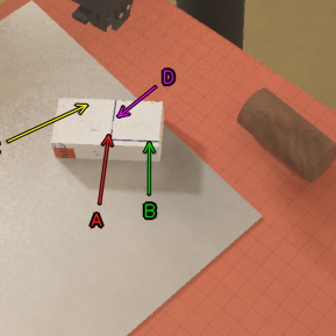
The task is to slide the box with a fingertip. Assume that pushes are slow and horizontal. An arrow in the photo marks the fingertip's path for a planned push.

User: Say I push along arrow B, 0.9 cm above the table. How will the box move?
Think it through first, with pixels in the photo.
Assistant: The push goes from (149, 194) to (149, 142).
In the photo, it goes mostly up.
The center of mass is at (109, 129).
The push's line passes right of the center of mass.
Pushing up, right of the center of mass, turns it counterclockwise.
Answer: It slides, and turns counterclockwise by about 30° (seen from above).
